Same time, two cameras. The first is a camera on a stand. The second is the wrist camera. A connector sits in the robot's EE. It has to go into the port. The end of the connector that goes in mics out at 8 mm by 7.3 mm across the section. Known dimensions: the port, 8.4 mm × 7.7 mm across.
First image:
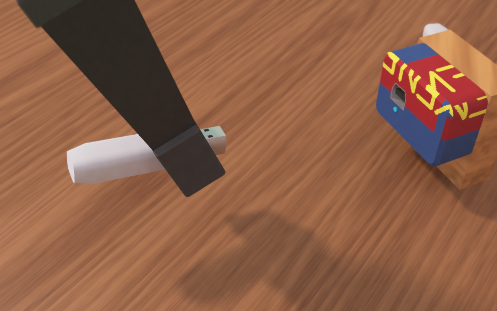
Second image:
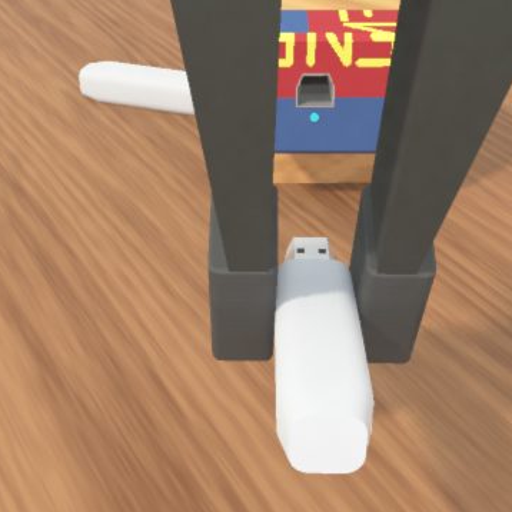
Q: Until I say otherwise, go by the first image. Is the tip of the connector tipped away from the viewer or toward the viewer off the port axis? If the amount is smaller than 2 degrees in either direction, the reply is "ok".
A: away
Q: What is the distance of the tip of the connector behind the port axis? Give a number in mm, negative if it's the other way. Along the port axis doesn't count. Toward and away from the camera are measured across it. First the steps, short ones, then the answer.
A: The first image: tip at x=222, y=138, port at x=398, y=95
The second image: tip at x=309, y=256, port at x=315, y=90
Let g be the gap along the axis, d the offset away from the first image's camera, and s the offset downward in the first image
s ≈ -3.9 mm
In the first image it looks 62.4 mm out along the axis: 0.84 g + 0.55 d = 62.4
In the second image it looks -4.2 mm across the axis (right is positive): -0.81 d + 0.59 s = -4.2
Solving: g = 72.8 mm, d = 2.3 mm
Answer: 2.3
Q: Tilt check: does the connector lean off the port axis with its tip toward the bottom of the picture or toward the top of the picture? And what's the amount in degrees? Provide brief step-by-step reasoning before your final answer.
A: Tip at x=222, y=138
50 mm back along its center line: x=81, y=165
If it were straight, that would be at x=83, y=180
The difference has a component of 15.0 px toward the top of the picture
At about 3.07 px/mm, that's 15.0 / 3.07 = 4.9 mm
Its tail end leans asin(4.9 / 50) = 6° that way, so its tip points toward the bottom of the picture
Answer: 6 degrees down
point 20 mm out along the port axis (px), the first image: x=355, y=109
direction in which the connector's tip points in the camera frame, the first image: [0.89, -0.18, 0.41]
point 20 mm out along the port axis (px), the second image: x=319, y=127
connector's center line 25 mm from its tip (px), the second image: x=316, y=328
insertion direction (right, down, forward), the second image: [0.00, -0.57, 0.82]
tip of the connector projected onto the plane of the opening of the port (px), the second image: x=296, y=86
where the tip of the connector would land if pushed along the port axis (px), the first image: x=392, y=87
